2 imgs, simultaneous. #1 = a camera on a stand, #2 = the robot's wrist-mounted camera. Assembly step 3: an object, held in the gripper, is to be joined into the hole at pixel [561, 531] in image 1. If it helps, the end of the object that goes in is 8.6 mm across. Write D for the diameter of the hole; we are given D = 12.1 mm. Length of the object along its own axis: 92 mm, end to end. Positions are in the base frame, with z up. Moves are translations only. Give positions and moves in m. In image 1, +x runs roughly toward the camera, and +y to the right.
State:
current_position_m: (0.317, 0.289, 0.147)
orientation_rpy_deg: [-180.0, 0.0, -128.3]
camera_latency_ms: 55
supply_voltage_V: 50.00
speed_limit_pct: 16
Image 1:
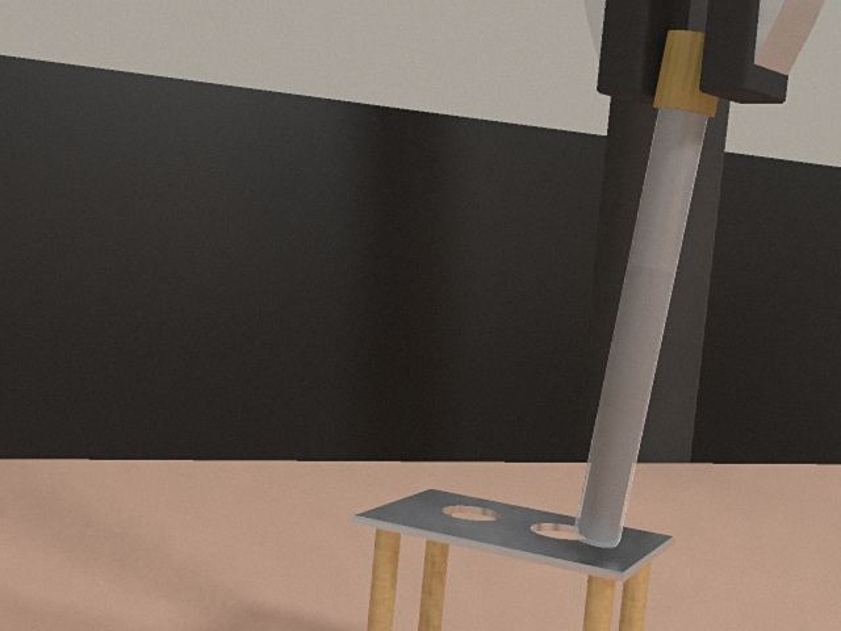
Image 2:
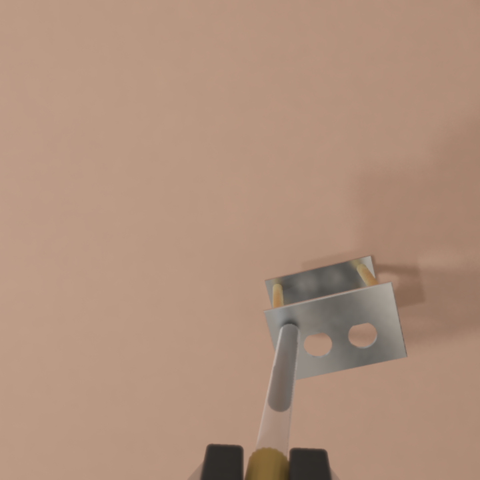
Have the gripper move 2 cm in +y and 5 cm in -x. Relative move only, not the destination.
(-0.050, 0.020, 0.000)
